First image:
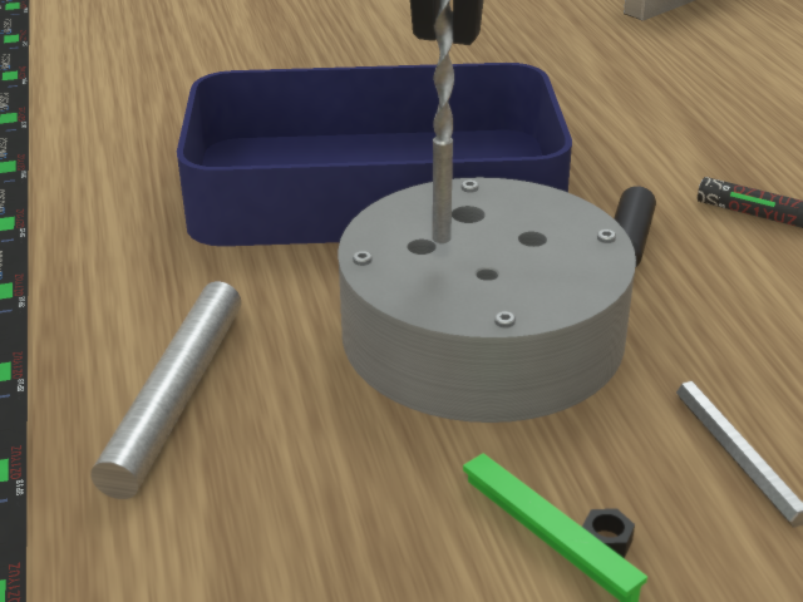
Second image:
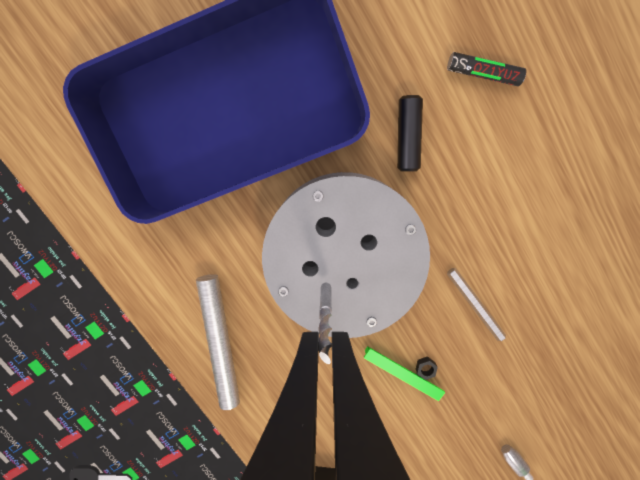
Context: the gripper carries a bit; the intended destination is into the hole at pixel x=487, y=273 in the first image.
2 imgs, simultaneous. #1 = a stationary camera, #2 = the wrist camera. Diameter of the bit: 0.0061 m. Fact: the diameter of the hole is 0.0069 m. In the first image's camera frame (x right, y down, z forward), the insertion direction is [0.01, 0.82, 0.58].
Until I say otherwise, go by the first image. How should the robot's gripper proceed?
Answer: Shift the bit 14.9 mm right and 5.0 mm to the near side. Then guide it straight in.
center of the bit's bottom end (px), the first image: [441, 239]
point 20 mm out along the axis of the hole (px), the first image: [489, 220]
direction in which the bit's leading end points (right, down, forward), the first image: [0.01, 0.82, 0.58]
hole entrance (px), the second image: [352, 283]
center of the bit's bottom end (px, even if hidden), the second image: [326, 287]
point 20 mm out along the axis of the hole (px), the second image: [354, 295]
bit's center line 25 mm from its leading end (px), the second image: [325, 303]
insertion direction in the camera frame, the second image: [0.01, -0.22, 0.97]
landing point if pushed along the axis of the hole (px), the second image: [326, 282]
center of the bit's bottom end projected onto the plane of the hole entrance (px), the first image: [441, 264]

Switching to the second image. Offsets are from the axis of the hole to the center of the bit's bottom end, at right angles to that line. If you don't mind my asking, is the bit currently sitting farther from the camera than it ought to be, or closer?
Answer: closer
